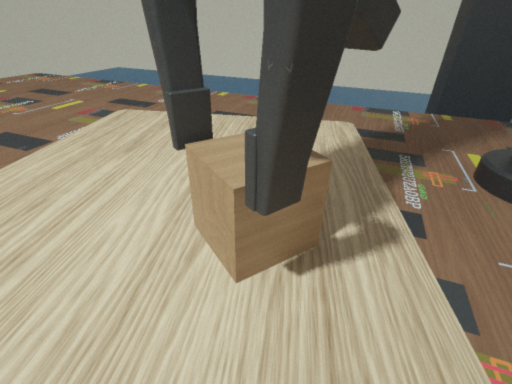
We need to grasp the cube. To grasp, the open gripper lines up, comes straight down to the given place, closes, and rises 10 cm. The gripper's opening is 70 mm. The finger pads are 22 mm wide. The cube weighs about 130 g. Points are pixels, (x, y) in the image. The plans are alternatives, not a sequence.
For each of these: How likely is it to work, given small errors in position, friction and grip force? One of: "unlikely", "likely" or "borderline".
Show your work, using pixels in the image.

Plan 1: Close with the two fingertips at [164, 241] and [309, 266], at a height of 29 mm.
Way in: clear.
The fingers overlap it by 30 mm from their tips.
They meet a corner or a slope.
That's too steep for friction to hold.
Answer: unlikely

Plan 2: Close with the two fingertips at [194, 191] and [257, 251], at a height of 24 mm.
Way in: clear.
The fingers overlap it by 36 mm from their tips.
Width at the pads: 60 mm
Once gripped, the pads press on it head-on.
Weight: about 130 g
Center of mass: [254, 197], 25 mm horizontally from the middle of where it's gripped
The pads can hold that.
Answer: likely

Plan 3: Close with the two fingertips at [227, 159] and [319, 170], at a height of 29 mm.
Way in: clear.
The fingers overlap it by 30 mm from their tips.
They meet a corner or a slope.
That's too steep for friction to hold.
Answer: unlikely

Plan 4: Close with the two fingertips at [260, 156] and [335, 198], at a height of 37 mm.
Way in: clear.
The fingers overlap it by 23 mm from their tips.
Width at the pads: 59 mm
Once gripped, the pads press on it head-on.
Weight: about 130 g
Center of mass: [254, 197], 27 mm horizontally from the middle of where it's gripped
The pads can hold that.
Answer: likely

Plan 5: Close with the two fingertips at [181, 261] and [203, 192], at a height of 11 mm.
Way in: clear.
The fingers overlap it by 48 mm from their tips.
They meet a corner or a slope.
That's too steep for friction to hold.
Answer: unlikely

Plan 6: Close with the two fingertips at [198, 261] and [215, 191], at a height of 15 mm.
Way in: clear.
The fingers overlap it by 44 mm from their tips.
They meet a corner or a slope.
That's too steep for friction to hold.
Answer: unlikely
